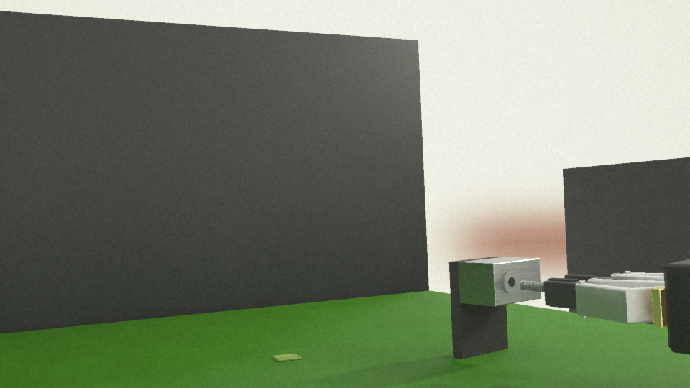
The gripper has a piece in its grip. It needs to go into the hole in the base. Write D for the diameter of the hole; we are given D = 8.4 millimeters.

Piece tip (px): (522, 285)
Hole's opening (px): (511, 282)
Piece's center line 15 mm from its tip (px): (537, 286)
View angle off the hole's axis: 51°
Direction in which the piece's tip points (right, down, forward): [-0.61, 0.02, 0.79]
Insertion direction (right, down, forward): [-0.62, 0.04, 0.78]
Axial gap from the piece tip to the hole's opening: 12.2 mm
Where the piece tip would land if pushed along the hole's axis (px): (510, 284)
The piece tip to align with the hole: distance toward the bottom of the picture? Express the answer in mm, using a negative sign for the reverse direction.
-2.0
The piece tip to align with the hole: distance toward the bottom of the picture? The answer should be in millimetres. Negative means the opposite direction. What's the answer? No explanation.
-2.0
